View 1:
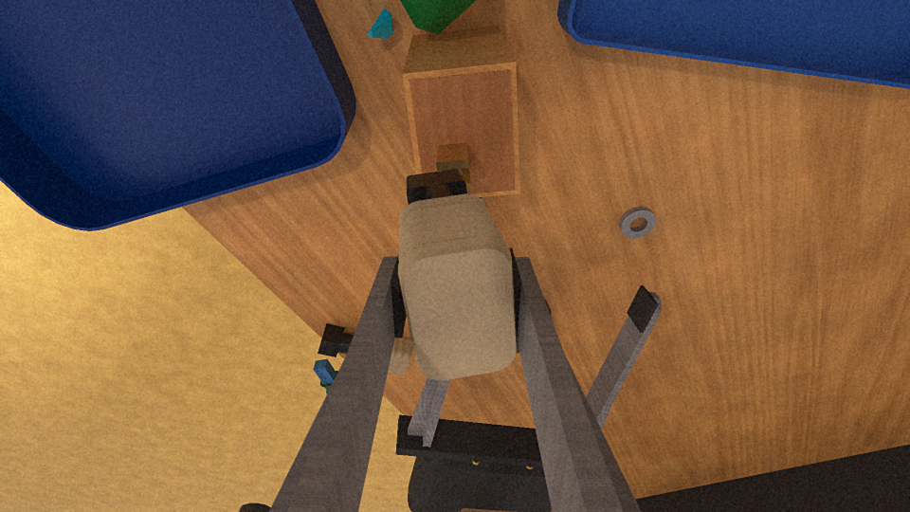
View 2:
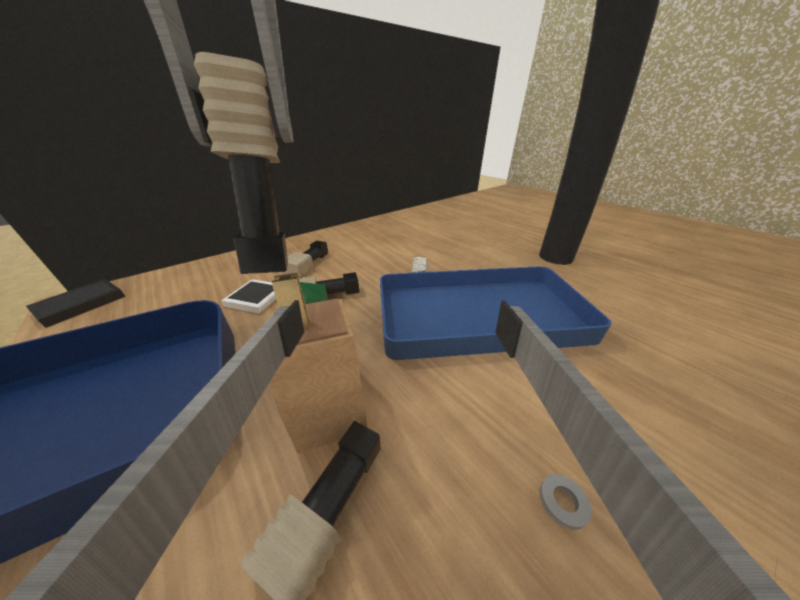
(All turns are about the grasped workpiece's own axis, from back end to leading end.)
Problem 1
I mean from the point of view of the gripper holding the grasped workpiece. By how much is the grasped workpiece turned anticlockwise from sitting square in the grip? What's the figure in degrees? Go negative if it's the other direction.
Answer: 7
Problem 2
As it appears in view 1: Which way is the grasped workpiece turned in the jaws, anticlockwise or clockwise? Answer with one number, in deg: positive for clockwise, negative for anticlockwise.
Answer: -7
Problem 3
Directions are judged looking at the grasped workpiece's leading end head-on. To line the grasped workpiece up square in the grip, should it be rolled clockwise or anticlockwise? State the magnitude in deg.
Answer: Anticlockwise, 7°
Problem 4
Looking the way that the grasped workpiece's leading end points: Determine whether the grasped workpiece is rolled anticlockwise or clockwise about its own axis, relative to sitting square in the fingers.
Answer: Anticlockwise
